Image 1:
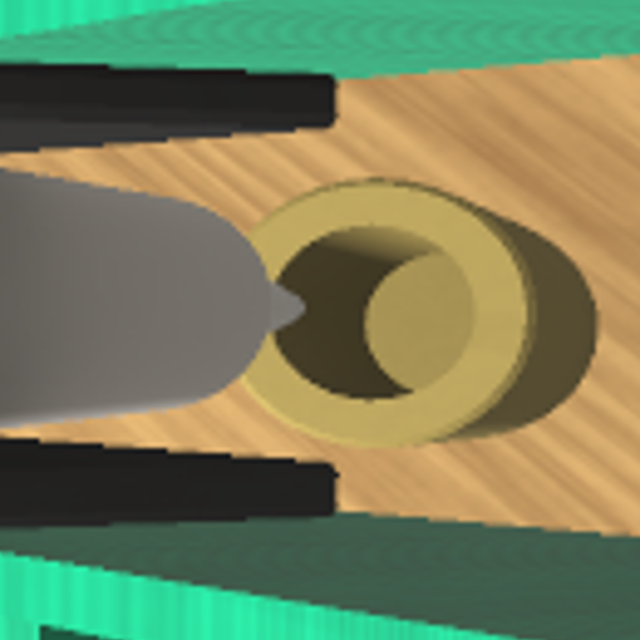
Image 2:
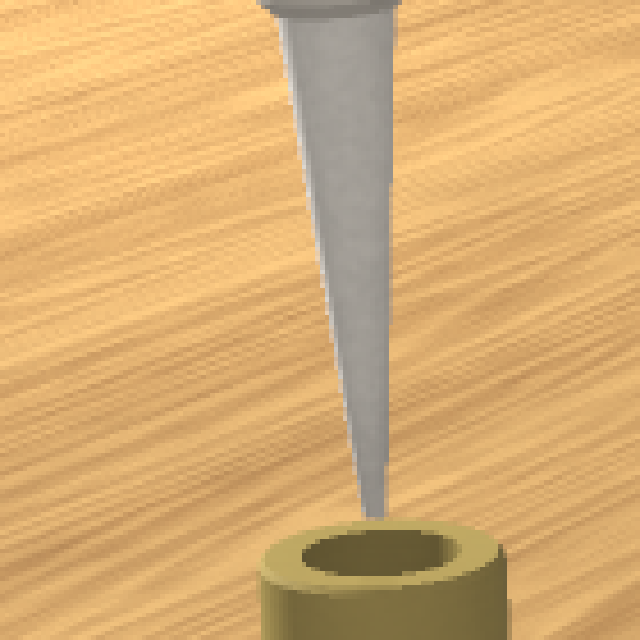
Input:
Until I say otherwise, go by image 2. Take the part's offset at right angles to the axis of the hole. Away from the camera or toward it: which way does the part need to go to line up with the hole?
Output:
toward

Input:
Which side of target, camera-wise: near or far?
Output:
Far.
